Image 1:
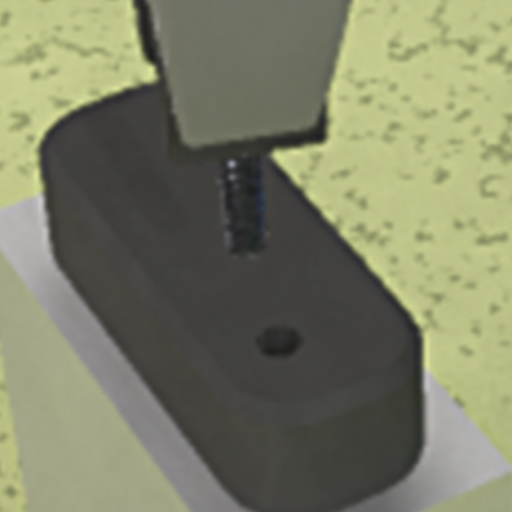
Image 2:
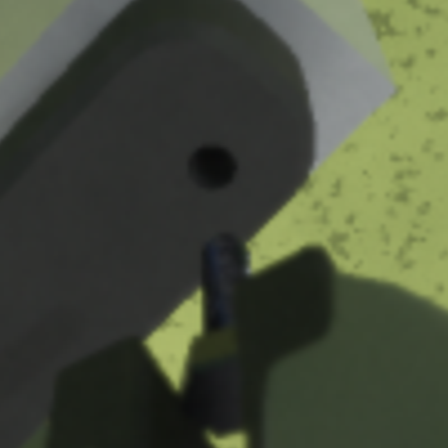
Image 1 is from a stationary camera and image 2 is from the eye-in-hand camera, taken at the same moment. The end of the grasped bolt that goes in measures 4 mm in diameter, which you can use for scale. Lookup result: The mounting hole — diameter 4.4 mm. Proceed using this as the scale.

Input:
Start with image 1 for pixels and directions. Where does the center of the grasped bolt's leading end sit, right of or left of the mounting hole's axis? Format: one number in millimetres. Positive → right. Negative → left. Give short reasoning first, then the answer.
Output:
Leading end at (246,244), mounting hole at (279,341)
Gap along the axis ≈ 13.0 mm
Pushed straight in, it lands at (253,344)
Its miss has a component of 25.3 px left
Scale that way ≈ 10.56 px/mm
Offset = 25.3 / 10.56 = 2.4 mm
Answer: -2.4
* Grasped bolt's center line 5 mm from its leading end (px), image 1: (242,203)
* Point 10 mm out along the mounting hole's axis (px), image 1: (273,264)
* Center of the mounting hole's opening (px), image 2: (211,167)
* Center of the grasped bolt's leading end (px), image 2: (225,254)
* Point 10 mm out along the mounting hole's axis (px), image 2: (212,214)
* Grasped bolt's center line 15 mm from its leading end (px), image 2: (229,349)
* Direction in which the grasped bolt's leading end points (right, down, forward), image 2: [0.00, -0.36, 0.93]
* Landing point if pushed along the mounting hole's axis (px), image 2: (223,189)
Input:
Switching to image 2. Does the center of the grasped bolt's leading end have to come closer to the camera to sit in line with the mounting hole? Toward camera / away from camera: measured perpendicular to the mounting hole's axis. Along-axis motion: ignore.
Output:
Yes
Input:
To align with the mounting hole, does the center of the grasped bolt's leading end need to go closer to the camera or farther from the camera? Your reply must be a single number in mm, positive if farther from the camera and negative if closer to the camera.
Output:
-2.2
